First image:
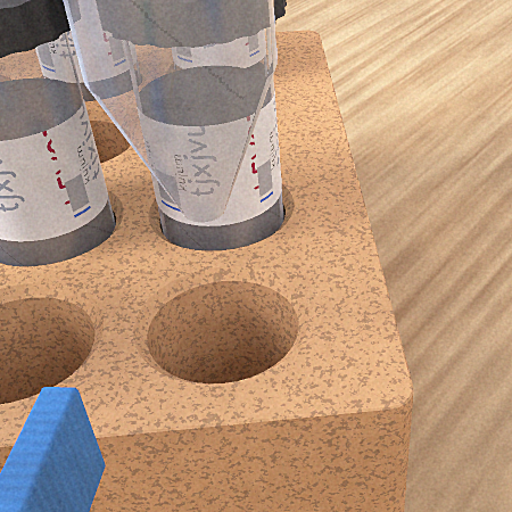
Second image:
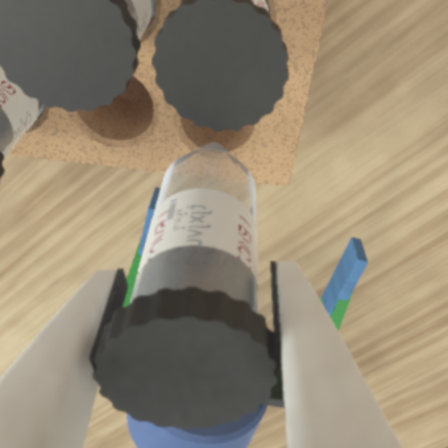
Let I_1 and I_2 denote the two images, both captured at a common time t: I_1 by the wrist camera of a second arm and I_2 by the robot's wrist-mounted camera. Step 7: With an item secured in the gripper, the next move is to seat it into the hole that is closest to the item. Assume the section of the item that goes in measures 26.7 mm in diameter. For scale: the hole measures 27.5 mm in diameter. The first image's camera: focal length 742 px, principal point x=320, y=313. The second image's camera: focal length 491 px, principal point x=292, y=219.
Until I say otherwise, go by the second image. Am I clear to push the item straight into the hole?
Yes. It's lined up and straight, so push it straight in.
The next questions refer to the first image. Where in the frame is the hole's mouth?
x=221, y=320
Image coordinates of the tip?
x=204, y=210
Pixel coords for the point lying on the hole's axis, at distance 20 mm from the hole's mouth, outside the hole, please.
x=207, y=228
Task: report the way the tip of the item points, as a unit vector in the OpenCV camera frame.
[0.03, 0.75, 0.66]
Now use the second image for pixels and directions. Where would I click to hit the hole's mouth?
x=217, y=122
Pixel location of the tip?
x=214, y=151
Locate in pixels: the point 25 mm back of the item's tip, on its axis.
x=209, y=192
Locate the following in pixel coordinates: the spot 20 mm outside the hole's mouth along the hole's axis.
x=214, y=147
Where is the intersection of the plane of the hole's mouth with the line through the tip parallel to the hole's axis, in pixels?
x=217, y=121
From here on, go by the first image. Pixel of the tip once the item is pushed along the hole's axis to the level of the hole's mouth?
x=221, y=319
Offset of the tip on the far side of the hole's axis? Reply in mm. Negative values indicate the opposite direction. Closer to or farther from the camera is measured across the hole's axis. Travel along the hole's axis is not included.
+0.3
